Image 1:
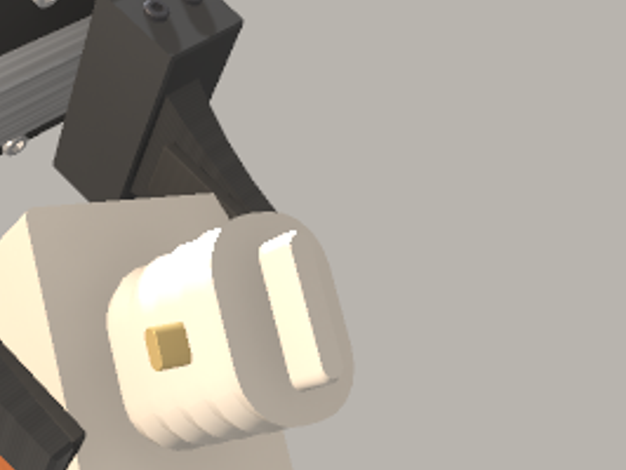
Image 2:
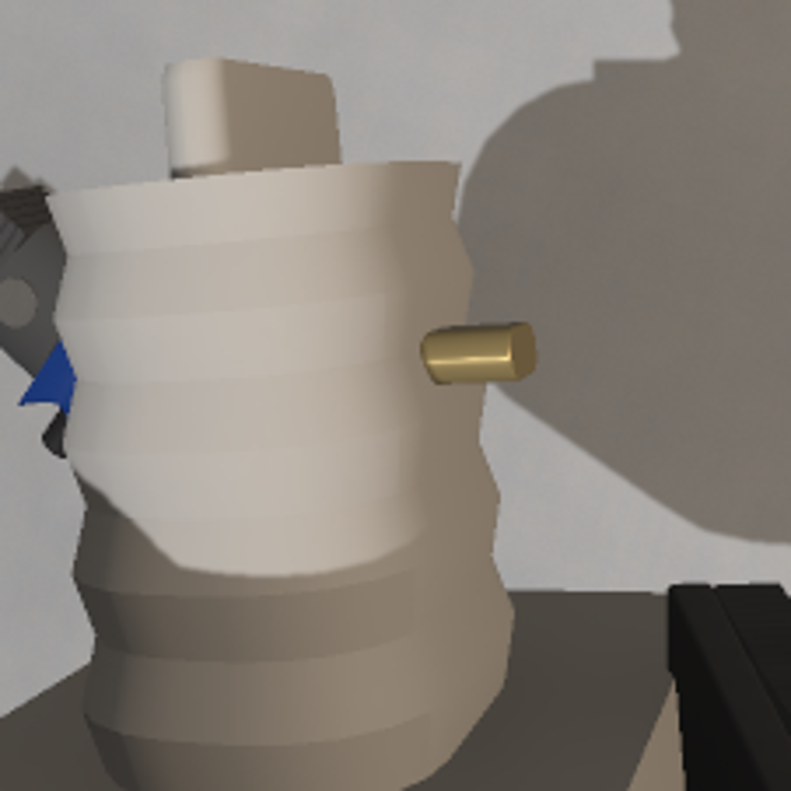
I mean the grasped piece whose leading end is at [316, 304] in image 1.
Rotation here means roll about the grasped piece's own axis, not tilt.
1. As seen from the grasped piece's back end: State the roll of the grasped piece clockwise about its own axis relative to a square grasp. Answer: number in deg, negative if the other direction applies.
-24
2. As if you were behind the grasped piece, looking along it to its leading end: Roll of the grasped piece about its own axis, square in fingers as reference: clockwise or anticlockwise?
anticlockwise
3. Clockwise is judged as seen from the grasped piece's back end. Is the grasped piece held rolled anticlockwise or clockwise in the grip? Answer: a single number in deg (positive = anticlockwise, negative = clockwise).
24
